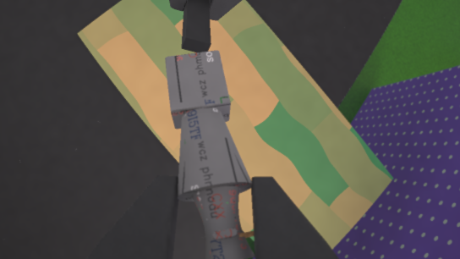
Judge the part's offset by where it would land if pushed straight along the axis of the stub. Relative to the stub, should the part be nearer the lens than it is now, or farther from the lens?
Farther
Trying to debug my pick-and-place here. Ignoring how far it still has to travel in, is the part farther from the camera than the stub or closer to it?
Closer
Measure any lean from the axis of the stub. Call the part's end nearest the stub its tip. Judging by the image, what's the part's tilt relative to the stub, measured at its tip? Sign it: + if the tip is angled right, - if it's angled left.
-7.5°
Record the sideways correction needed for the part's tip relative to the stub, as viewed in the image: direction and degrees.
Right, 7.5°
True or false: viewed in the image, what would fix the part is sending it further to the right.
True
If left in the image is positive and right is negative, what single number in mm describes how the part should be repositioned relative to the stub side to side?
-1.4 mm
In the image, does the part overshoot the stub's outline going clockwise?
No.
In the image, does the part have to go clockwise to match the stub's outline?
Yes.
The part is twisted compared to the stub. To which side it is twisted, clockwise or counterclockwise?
Counterclockwise
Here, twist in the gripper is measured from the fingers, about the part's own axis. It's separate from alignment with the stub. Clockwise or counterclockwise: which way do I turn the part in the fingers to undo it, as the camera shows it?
counterclockwise
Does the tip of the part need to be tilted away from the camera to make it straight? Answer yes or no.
yes
